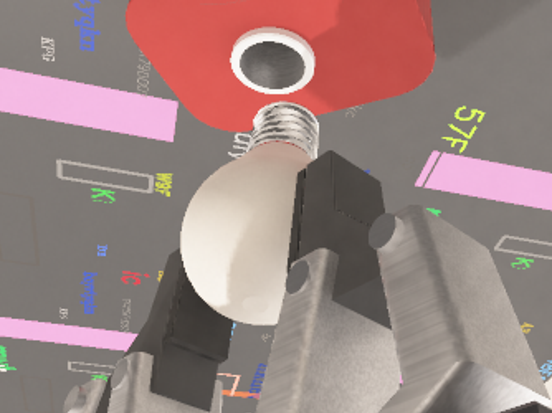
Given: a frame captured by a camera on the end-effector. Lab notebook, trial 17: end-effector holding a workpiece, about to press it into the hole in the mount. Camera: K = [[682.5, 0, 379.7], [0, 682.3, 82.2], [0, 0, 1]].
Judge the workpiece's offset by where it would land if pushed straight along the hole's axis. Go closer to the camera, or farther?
Closer.
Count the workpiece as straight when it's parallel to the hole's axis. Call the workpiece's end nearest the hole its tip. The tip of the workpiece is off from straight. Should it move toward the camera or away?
toward
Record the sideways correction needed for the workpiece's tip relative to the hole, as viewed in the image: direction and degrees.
Left, 1.9°
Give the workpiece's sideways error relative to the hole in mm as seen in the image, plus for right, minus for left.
+5 mm
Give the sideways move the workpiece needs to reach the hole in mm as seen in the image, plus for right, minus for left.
-5 mm
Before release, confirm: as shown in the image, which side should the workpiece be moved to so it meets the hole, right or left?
Left
